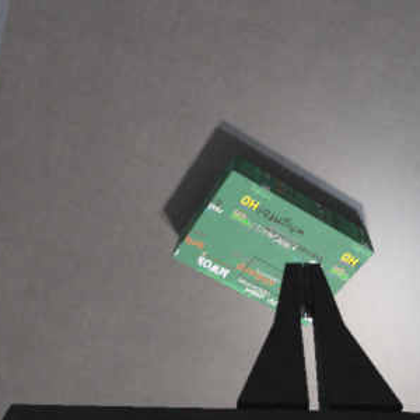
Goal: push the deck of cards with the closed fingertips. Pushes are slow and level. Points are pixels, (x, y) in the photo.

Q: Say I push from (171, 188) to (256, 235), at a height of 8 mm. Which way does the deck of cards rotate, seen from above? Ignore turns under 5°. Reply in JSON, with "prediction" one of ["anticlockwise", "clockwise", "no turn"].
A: {"prediction": "no turn"}
